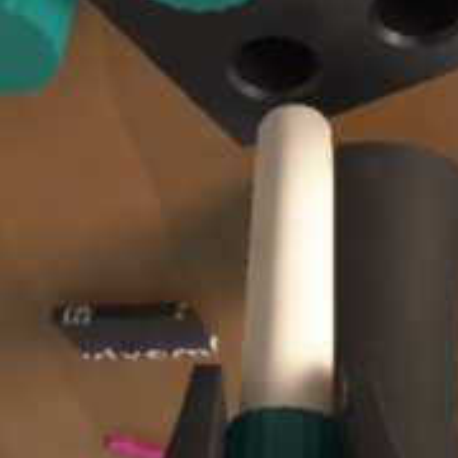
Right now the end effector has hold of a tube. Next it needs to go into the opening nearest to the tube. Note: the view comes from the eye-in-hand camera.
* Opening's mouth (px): [275, 70]
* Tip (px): [294, 127]
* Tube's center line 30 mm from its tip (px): [287, 360]
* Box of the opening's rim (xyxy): [233, 41, 316, 96]
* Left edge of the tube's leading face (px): [262, 126]
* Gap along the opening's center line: 8.5 mm
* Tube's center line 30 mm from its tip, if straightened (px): [287, 372]
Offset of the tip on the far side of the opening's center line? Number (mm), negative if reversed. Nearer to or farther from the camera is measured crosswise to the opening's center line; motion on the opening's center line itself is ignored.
0.1
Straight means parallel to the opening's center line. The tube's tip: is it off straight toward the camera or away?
Away, by 5°.
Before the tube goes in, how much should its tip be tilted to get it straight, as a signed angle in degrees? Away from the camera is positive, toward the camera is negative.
-5°
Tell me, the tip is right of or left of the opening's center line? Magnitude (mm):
Right, 2.5 mm
